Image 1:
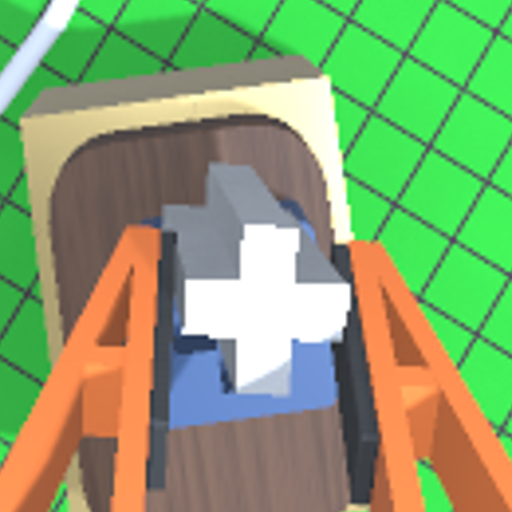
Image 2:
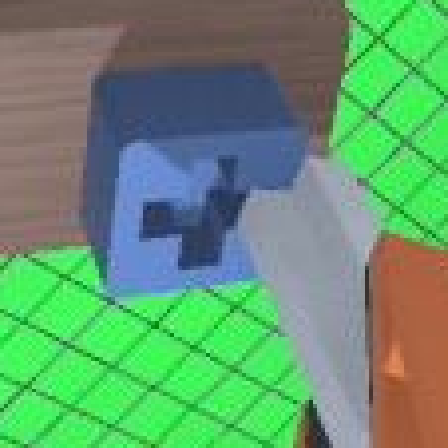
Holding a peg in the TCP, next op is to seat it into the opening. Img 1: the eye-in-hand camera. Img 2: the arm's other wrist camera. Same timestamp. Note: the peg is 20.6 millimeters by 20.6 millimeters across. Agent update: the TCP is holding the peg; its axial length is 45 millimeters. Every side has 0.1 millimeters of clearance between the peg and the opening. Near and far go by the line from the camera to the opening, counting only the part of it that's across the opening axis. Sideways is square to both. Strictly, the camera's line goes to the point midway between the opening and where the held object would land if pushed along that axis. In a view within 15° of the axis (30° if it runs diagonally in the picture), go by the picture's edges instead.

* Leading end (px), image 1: (225, 229)

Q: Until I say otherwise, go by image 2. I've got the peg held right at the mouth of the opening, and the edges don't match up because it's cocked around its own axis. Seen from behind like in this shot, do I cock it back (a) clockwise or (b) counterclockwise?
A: b

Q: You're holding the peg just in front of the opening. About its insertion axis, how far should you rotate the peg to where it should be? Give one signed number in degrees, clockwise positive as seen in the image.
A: -11.1°
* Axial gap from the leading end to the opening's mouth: 0.8 mm
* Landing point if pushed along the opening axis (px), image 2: (300, 205)
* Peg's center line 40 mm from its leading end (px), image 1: (261, 299)

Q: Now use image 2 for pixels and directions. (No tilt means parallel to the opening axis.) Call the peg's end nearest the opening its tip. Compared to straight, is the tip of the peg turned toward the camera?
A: Yes

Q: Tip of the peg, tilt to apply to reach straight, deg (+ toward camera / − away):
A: -3.1°
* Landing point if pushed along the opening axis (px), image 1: (225, 227)

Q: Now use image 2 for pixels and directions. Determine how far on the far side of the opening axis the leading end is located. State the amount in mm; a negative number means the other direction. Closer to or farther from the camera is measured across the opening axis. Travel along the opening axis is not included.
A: 8.0
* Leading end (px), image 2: (302, 209)
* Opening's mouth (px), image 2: (207, 213)
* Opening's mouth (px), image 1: (235, 324)
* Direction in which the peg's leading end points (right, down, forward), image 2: [-0.32, -0.50, 0.80]
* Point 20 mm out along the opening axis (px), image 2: (249, 305)
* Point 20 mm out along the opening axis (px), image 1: (243, 367)
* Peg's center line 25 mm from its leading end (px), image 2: (363, 331)
